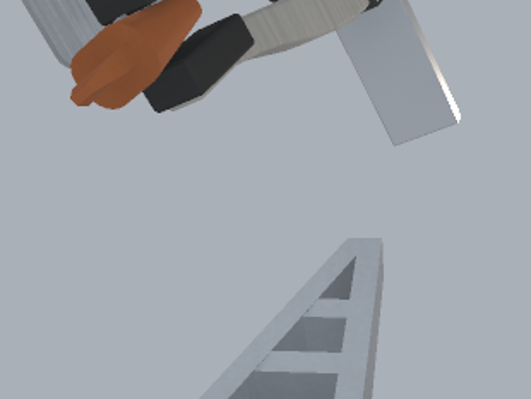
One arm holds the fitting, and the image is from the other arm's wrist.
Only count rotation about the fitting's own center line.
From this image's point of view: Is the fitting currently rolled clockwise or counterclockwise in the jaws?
counterclockwise
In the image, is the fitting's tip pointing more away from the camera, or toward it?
toward
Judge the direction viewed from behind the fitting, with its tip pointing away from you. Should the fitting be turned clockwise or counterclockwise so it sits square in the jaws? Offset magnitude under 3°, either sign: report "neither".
counterclockwise
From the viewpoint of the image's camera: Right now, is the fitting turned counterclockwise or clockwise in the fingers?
counterclockwise
